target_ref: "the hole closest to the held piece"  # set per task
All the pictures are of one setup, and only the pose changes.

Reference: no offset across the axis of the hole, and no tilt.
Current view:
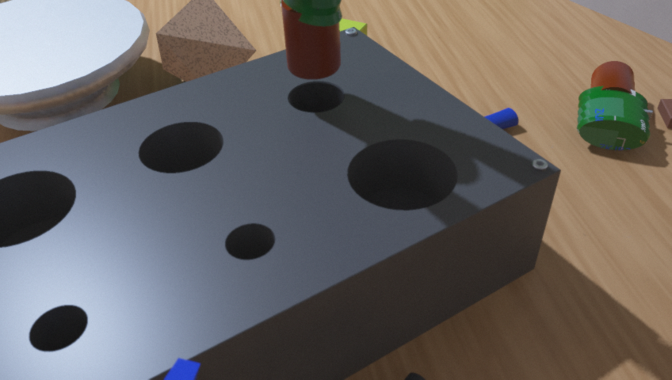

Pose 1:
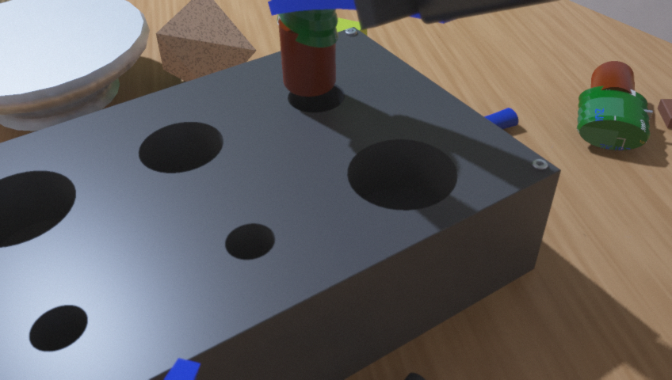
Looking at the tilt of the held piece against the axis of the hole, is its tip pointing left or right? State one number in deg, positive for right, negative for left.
-1
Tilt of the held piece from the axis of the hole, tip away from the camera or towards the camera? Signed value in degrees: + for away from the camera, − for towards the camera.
2
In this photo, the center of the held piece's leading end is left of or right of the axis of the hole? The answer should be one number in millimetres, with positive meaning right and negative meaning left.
-2.3
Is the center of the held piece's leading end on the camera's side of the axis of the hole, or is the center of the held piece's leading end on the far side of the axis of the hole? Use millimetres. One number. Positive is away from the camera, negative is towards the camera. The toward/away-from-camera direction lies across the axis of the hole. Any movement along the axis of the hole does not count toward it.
-0.4

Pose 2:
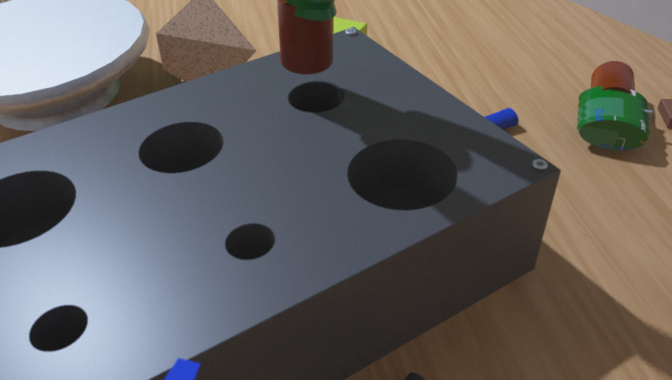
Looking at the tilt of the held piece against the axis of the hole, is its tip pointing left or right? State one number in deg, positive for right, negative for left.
-3
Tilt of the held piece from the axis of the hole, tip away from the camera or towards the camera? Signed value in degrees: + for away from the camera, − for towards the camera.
-2
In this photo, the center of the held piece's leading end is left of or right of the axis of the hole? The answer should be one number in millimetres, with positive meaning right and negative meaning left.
-2.9
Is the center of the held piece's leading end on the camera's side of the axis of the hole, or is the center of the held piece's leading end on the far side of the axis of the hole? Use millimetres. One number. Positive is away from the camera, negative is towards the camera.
4.7

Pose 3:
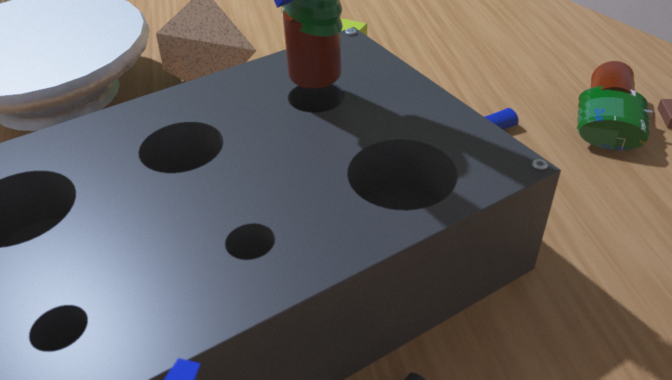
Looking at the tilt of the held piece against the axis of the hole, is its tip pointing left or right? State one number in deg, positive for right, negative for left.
0
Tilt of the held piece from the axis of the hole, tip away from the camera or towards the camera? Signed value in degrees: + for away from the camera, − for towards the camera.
0
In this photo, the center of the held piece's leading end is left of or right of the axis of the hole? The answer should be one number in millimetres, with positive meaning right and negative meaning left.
0.1
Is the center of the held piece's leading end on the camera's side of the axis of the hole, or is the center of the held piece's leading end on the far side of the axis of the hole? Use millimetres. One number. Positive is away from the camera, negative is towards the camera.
0.5

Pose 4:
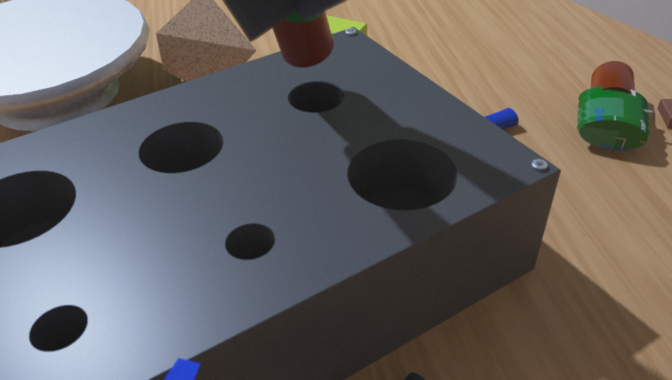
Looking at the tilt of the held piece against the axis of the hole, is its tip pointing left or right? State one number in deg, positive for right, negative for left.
11
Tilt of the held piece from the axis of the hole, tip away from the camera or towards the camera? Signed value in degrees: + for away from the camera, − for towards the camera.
11
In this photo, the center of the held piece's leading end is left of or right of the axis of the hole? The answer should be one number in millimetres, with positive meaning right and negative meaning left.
-2.0
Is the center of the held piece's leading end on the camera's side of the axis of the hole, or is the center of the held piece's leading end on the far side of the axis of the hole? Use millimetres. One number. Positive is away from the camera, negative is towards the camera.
6.1

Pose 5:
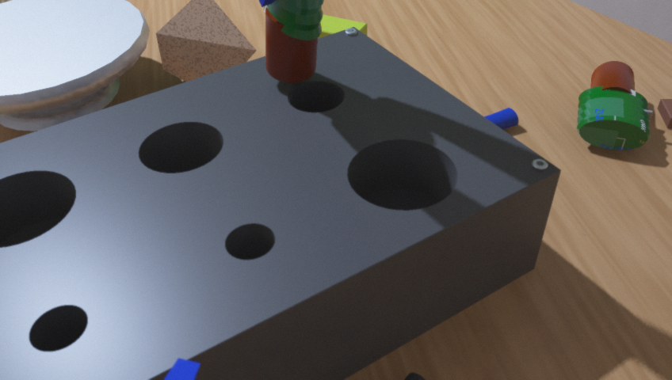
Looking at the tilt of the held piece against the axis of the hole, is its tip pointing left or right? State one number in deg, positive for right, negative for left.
-6
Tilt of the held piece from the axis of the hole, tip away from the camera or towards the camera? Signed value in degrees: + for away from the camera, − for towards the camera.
6
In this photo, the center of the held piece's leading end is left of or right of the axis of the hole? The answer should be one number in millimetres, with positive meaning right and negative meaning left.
-10.1
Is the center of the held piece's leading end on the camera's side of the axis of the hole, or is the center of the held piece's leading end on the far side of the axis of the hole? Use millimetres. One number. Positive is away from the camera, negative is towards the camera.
15.4

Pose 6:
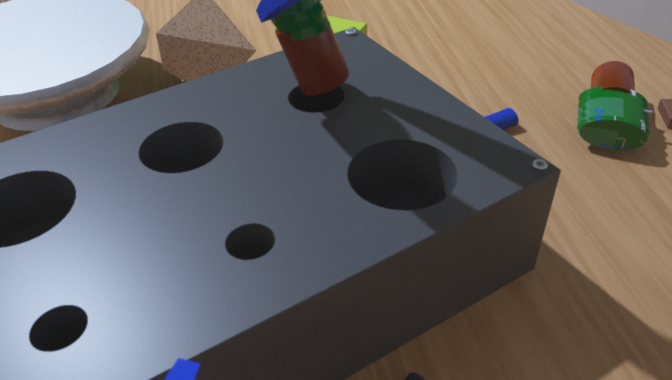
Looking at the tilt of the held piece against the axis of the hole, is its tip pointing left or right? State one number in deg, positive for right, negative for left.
19
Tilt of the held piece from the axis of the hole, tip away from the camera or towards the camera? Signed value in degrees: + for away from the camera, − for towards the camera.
-10
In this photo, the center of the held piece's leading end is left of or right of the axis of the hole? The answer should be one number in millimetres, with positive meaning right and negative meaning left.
4.5
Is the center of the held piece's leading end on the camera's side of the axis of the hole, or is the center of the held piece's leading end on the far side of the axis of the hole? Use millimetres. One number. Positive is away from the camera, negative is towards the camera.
3.1

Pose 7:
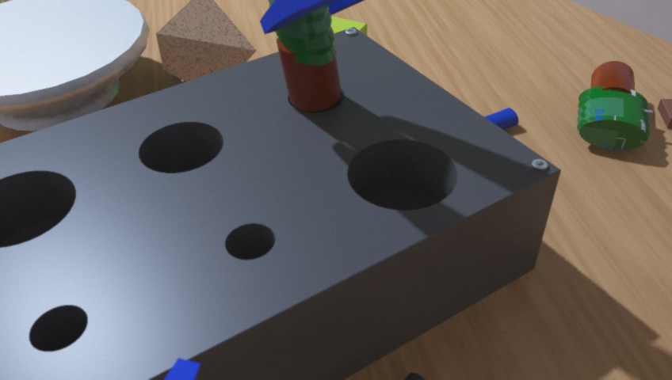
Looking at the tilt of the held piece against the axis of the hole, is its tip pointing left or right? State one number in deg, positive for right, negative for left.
6
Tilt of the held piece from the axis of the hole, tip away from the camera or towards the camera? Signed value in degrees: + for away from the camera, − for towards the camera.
4
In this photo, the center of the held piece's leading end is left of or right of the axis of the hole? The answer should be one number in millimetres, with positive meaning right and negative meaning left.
-0.3
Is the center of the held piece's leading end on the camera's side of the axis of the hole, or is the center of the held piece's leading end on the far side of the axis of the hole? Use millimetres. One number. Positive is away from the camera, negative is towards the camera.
-3.2
